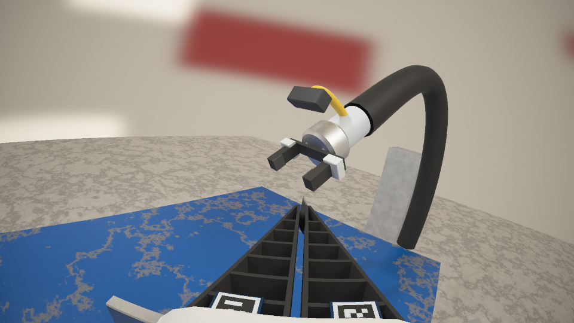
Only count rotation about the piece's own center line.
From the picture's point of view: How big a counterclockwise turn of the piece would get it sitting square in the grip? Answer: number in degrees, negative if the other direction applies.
-29
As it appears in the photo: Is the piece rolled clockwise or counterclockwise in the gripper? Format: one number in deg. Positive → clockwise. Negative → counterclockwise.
-29
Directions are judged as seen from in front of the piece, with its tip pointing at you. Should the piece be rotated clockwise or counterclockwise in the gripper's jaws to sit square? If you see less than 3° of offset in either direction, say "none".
counterclockwise
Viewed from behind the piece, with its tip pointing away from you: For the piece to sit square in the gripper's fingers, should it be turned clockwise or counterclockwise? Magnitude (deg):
29° clockwise
